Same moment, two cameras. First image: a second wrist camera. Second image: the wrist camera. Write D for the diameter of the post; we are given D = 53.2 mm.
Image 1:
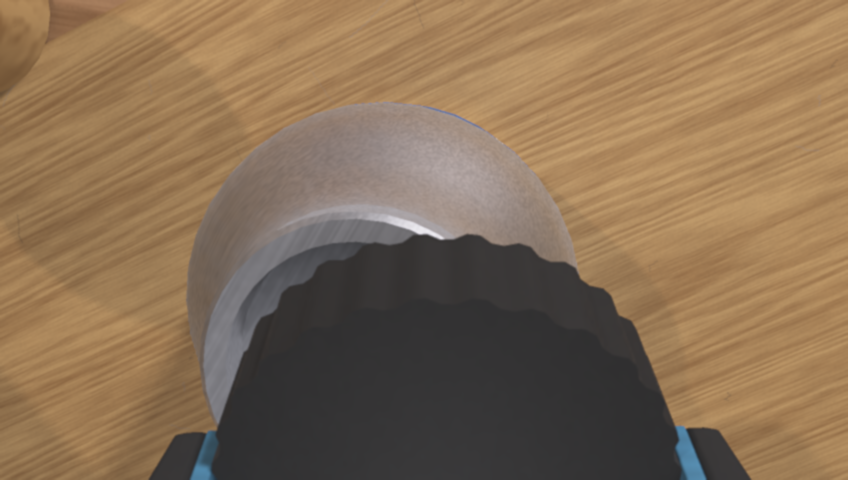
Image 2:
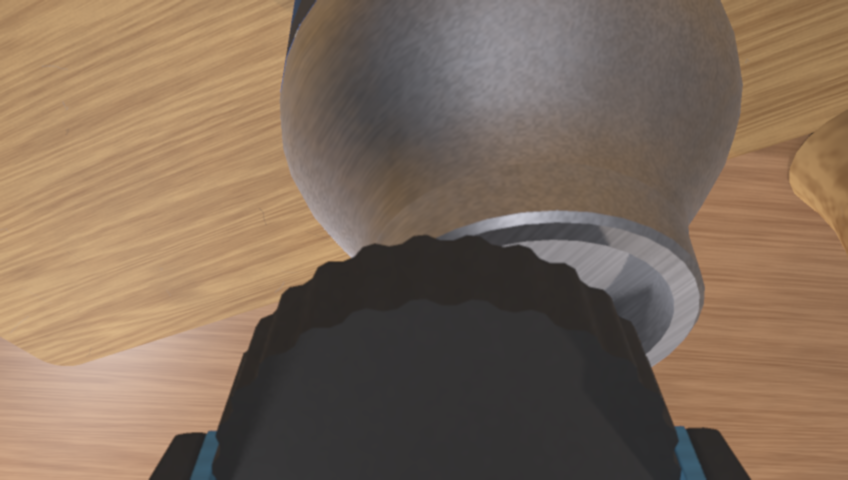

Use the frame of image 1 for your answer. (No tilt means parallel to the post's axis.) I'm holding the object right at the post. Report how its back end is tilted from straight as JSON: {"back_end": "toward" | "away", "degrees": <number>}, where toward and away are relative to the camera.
{"back_end": "away", "degrees": 20}
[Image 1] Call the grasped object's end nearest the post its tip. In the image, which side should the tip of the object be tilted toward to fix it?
Right
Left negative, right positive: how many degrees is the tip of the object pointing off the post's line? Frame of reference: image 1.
-6°
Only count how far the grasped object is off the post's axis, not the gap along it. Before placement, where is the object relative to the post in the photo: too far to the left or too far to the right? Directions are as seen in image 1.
It's too far to the right.
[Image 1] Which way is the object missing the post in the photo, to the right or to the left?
It's missing it to the right.
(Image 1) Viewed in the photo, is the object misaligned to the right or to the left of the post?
Right
